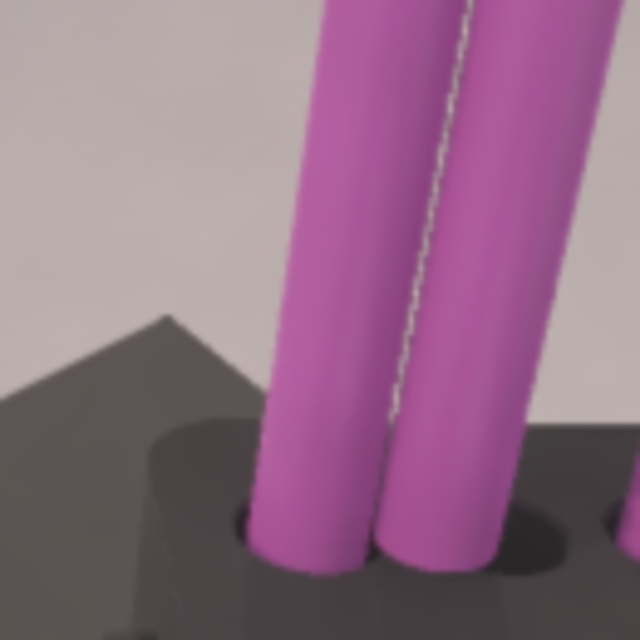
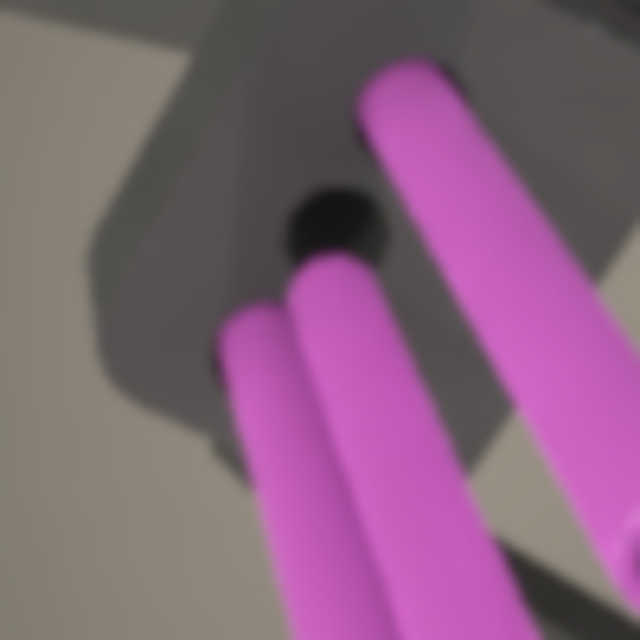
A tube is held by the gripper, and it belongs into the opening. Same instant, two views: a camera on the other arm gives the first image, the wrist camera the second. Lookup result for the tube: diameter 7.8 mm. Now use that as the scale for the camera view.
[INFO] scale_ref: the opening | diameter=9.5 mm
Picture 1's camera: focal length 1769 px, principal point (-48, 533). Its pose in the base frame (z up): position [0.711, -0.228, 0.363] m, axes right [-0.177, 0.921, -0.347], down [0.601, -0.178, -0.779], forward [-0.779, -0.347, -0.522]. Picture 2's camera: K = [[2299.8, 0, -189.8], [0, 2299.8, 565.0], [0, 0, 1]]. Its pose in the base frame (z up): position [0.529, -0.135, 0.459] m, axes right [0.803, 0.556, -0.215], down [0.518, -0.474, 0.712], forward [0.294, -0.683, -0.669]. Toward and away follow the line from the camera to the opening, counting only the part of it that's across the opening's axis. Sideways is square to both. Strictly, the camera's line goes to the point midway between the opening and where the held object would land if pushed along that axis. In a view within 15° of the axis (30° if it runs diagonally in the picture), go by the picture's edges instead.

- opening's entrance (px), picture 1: (495, 532)
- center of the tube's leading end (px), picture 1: (434, 538)
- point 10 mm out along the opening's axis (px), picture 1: (526, 399)
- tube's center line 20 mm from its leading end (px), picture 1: (494, 254)
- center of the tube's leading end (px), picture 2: (332, 298)
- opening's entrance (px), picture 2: (337, 238)
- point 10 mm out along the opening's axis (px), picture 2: (353, 274)
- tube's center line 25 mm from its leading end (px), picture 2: (374, 402)
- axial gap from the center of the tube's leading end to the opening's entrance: 0.9 mm
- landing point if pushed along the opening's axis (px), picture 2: (331, 295)
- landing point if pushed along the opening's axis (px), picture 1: (432, 550)
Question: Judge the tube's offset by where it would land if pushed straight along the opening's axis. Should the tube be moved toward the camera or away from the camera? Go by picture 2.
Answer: toward the camera
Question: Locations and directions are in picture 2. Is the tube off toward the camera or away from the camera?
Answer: away from the camera
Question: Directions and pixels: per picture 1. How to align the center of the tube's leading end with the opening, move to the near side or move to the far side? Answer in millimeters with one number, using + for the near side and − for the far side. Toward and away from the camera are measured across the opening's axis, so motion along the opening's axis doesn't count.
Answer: -3.9
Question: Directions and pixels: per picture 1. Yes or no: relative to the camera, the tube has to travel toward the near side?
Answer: No
